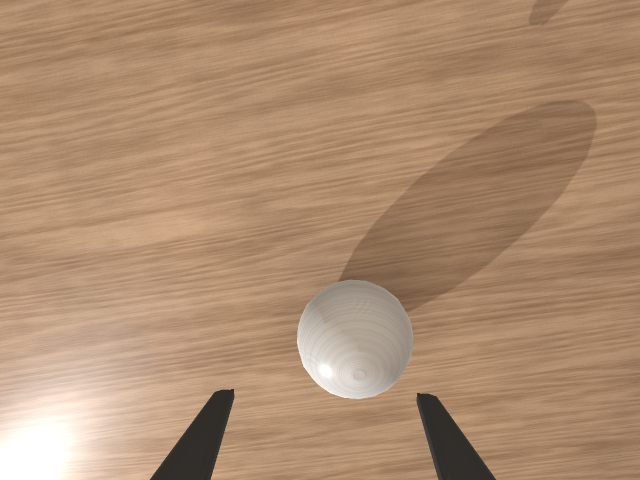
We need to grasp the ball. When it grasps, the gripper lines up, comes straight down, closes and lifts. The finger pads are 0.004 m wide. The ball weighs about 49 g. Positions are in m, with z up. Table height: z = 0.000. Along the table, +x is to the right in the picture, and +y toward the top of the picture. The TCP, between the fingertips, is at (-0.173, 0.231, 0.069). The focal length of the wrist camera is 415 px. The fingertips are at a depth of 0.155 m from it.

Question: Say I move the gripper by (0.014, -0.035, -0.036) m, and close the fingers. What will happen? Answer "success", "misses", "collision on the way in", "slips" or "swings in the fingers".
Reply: misses

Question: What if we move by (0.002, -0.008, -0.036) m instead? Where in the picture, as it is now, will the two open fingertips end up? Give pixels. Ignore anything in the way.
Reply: (257, 351) and (404, 354)

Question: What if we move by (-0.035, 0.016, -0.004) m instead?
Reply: (140, 349) and (323, 353)

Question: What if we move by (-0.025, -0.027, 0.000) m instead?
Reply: (177, 446) and (348, 449)

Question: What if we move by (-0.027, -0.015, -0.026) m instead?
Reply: (189, 378) and (341, 381)
